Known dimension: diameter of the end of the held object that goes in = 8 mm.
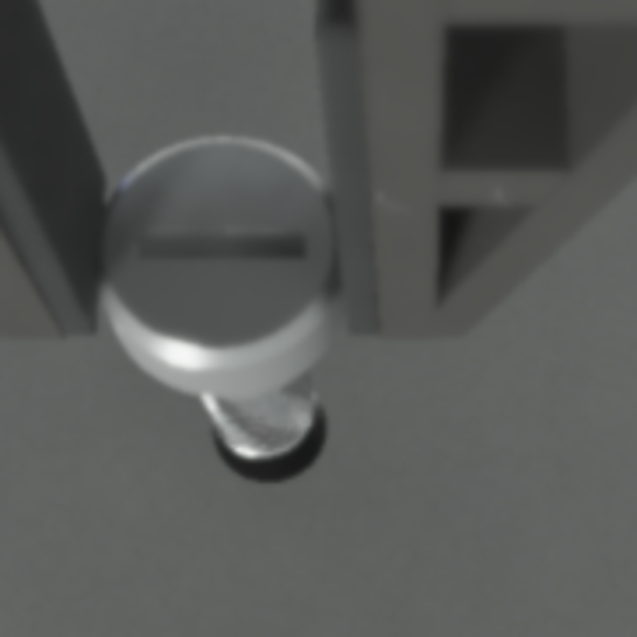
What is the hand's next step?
Swing the held object's tail end 2.6° towards the camera, pivoting on its tip. Shift the held object 1 mm away from the camera. Then push it straight in.
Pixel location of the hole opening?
(269, 427)
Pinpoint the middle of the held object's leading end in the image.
(263, 409)
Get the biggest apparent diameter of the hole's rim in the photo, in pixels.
116 px
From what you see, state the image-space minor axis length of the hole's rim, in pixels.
109 px
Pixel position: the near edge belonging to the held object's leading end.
(274, 455)
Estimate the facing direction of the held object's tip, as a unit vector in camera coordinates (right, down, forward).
[0.00, 0.28, 0.96]
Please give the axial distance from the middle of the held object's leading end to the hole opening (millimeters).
6 mm
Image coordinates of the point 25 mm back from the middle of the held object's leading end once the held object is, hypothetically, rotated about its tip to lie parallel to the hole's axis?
(228, 277)
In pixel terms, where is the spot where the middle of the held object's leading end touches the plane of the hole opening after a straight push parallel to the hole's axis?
(269, 435)
